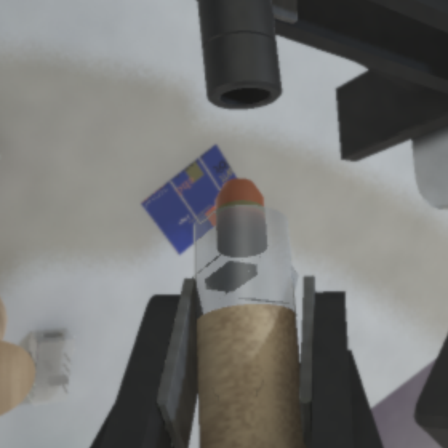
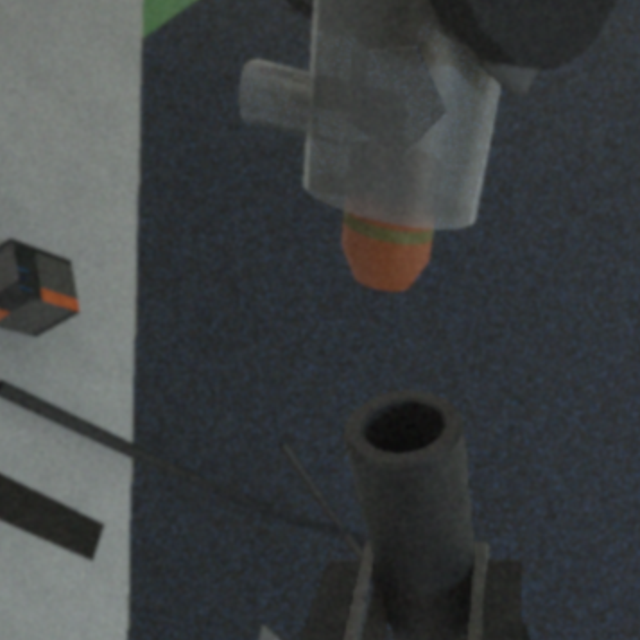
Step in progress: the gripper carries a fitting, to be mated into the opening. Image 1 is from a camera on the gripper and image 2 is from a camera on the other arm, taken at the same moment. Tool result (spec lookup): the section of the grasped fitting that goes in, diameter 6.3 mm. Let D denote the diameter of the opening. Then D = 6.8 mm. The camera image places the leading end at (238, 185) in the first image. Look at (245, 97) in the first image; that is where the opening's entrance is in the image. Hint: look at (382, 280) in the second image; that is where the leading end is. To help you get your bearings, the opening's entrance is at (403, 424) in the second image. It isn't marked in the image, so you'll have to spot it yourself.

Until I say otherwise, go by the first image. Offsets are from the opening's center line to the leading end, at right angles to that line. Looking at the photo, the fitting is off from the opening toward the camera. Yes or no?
Yes

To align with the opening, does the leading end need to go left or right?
Right

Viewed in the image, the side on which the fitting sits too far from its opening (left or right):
Left

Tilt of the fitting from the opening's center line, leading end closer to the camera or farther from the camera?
Farther

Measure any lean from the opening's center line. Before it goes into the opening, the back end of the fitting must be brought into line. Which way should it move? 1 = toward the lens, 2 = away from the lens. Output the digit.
2

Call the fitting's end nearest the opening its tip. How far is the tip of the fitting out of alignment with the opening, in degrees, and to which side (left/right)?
2 degrees, right
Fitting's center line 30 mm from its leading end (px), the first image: (252, 422)
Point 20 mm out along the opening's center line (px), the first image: (261, 243)
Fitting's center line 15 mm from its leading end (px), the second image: (410, 51)
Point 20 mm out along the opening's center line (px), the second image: (364, 187)
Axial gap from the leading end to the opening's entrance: 12.2 mm
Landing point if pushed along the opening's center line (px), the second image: (402, 407)
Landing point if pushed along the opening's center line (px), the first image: (229, 96)

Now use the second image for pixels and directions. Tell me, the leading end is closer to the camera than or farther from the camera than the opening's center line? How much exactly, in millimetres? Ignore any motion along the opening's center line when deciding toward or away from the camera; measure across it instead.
Farther, 2.2 mm

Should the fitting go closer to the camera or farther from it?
Closer
